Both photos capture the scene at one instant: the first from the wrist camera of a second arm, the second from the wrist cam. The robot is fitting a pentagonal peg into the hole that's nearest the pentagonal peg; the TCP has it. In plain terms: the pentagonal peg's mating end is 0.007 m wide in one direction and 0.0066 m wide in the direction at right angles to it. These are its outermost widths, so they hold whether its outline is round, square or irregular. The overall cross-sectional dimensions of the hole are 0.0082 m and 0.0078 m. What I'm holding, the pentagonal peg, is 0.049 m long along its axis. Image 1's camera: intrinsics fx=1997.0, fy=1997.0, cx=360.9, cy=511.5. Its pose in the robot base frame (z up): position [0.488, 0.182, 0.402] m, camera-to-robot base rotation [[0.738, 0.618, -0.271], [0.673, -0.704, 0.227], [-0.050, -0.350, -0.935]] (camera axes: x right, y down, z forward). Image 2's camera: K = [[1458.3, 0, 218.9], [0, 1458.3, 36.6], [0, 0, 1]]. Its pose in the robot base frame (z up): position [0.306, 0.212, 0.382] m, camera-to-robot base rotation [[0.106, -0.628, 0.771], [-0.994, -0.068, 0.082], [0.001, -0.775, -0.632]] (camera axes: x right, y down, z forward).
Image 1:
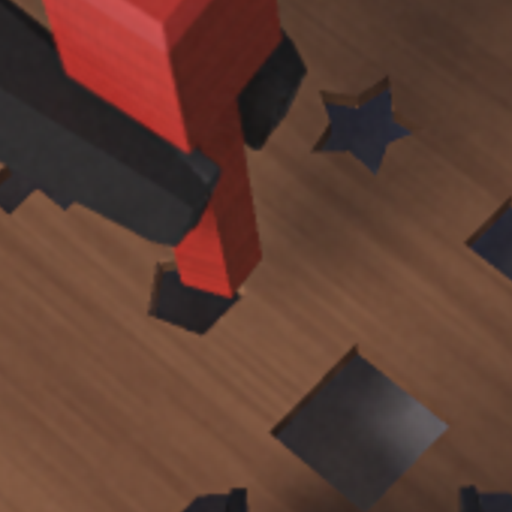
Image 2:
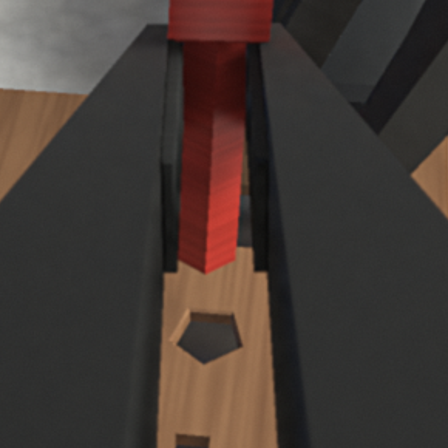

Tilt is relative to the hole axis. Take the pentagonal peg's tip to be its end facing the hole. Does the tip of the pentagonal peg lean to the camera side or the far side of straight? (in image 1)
It leans to the far side, by 5°.
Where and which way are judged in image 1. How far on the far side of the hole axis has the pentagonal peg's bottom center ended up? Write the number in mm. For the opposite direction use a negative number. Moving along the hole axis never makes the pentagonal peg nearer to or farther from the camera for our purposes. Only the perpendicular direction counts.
-3.0
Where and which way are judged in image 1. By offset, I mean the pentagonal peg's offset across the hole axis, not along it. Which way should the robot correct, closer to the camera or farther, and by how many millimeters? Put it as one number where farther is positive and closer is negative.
+3.0 mm
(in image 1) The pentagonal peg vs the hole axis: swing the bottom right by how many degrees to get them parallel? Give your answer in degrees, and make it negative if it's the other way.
1
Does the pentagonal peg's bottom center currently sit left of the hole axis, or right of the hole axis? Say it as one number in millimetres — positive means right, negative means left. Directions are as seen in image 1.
2.7
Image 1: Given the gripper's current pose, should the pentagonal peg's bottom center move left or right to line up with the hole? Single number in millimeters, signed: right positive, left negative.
-2.7
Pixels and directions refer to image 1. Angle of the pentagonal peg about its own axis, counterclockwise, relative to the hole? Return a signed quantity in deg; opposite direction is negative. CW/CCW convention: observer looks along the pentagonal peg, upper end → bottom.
7
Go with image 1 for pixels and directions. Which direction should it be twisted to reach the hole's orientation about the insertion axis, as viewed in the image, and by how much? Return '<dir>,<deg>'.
clockwise,7
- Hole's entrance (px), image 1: (194,290)
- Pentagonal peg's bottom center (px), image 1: (218,260)
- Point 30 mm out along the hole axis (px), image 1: (142,106)
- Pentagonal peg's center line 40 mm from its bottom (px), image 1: (164,12)
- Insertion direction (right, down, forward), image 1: [0.05, 0.35, 0.94]
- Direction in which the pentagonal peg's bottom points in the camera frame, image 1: [0.02, 0.28, 0.96]
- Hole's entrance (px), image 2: (207,334)
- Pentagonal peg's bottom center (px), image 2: (205,254)
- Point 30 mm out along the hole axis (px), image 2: (206,151)
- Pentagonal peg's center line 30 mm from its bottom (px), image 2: (216,45)
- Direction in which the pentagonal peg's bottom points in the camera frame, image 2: [-0.05, 0.82, 0.57]
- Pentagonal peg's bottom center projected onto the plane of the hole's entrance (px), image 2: (205,308)
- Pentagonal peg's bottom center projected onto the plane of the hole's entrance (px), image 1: (231,311)
